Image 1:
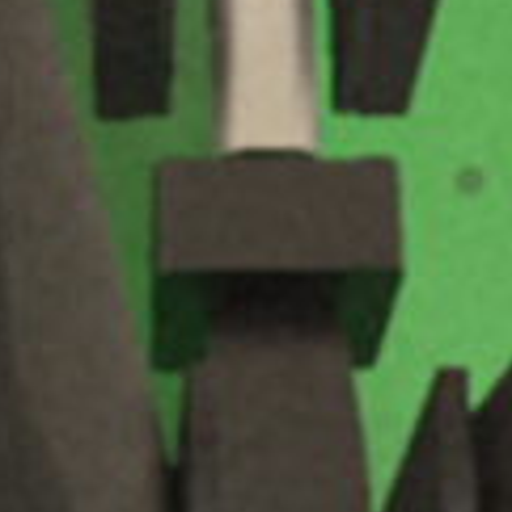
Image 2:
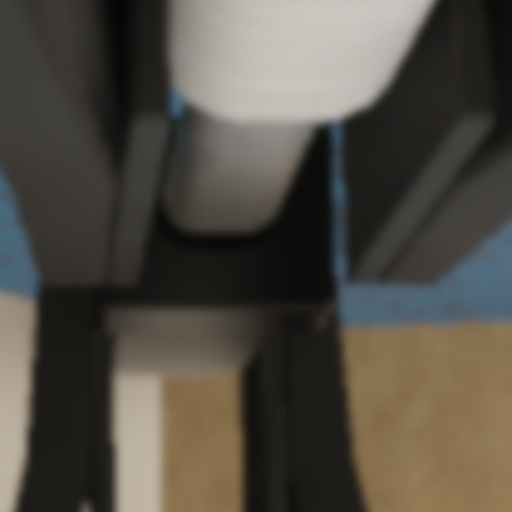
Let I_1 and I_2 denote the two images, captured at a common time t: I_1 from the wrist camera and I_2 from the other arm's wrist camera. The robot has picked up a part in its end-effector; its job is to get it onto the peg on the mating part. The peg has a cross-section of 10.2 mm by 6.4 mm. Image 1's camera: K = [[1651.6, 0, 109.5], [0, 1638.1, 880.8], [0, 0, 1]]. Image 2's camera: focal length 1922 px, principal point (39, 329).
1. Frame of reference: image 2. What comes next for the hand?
It's lined up and straight, so push it straight on.
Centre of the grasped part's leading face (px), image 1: (267, 215)
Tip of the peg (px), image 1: (266, 168)
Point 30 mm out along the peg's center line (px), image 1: (276, 461)
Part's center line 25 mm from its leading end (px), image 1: (276, 461)
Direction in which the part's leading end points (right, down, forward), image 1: [-0.01, -0.98, 0.19]
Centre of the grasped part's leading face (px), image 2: (215, 211)
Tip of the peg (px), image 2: (220, 196)
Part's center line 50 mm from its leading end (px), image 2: (177, 324)
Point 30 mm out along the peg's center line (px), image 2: (193, 275)
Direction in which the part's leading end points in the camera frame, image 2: [0.00, -0.20, -0.98]
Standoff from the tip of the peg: 5 mm
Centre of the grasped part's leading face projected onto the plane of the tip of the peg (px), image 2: (220, 196)
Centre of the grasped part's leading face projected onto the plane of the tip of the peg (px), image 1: (266, 168)
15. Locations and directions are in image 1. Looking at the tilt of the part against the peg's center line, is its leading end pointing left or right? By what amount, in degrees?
0°
